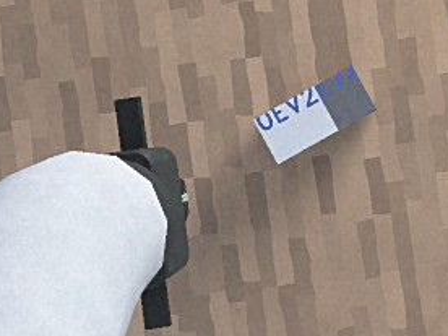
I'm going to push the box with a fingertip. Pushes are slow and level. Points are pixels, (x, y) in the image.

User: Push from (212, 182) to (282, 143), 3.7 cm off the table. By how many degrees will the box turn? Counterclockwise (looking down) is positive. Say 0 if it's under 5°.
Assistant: 0
